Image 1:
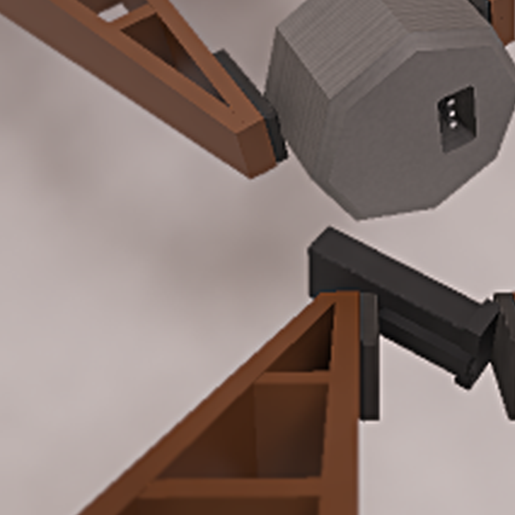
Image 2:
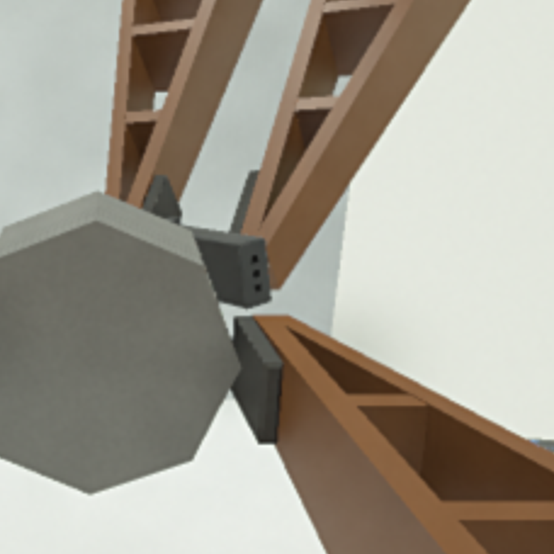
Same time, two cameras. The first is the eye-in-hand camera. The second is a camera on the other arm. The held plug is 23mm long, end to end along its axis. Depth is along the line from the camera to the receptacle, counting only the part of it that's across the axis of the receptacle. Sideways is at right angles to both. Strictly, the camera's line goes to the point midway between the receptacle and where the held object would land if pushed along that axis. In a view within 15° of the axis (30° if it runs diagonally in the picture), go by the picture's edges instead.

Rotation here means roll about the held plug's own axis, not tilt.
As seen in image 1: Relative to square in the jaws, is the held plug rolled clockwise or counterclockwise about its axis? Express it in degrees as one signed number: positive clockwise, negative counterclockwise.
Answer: +3

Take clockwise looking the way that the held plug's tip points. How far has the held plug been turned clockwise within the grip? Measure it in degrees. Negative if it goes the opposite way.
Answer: +3

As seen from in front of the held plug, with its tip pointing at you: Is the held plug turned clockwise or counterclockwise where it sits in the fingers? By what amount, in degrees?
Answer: 3 deg counterclockwise

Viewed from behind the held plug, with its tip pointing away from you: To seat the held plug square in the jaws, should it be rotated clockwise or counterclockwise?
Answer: Counterclockwise
